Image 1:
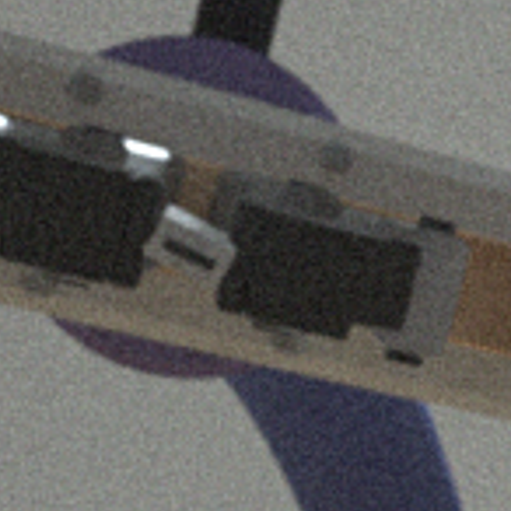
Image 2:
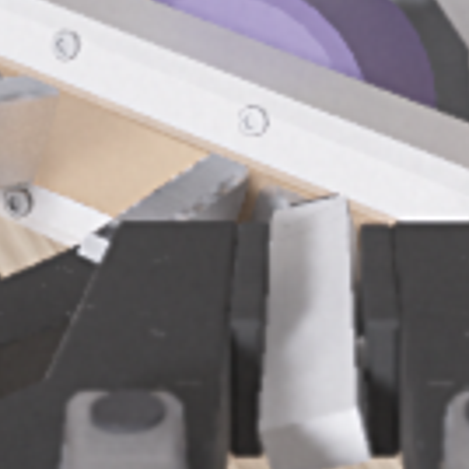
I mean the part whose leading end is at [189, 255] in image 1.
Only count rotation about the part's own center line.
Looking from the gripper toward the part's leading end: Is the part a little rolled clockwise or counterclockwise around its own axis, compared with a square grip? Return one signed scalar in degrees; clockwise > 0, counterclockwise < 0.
-14.2
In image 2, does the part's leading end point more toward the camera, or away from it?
Away
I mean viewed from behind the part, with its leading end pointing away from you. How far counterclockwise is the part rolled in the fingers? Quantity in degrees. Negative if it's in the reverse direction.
14.2
